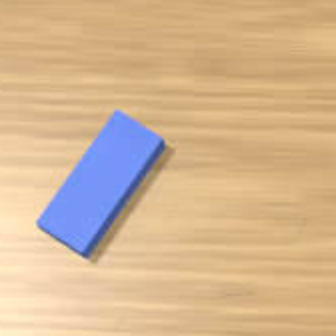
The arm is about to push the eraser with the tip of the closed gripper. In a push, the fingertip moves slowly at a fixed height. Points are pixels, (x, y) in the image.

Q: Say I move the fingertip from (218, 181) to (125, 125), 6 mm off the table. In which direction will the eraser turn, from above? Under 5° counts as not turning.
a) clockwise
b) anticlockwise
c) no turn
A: b
